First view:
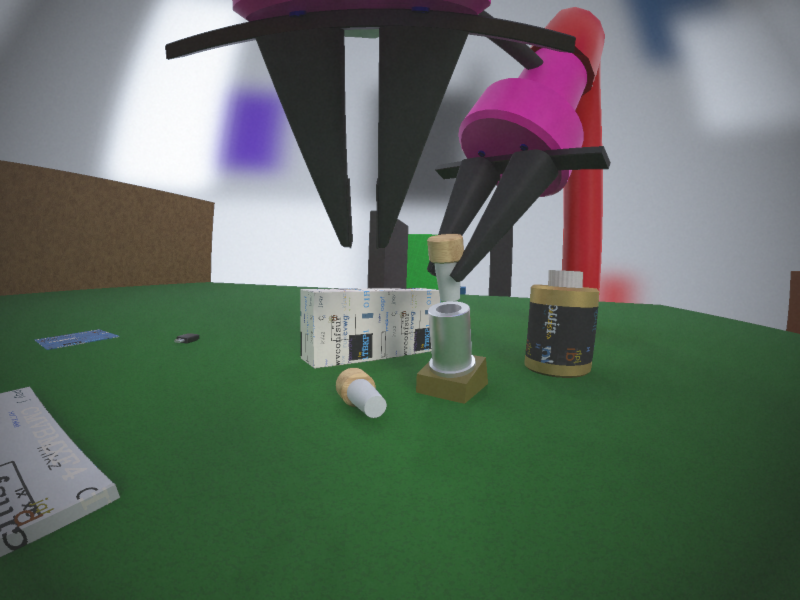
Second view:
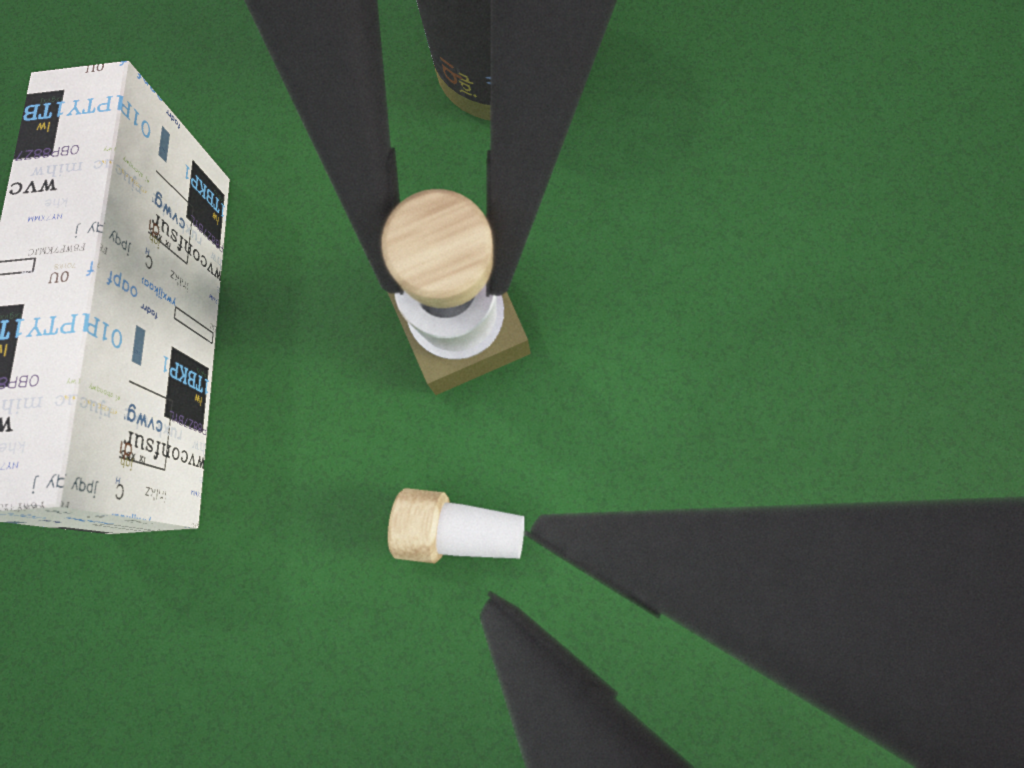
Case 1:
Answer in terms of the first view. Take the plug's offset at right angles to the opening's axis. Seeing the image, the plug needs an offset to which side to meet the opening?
The left
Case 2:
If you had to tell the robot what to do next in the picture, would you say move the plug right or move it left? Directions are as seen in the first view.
I'd say move it left.
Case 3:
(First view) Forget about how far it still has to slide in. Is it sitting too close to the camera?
Yes
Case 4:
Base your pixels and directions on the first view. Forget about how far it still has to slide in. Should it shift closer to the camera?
No
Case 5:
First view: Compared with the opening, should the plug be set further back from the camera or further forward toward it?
Further back
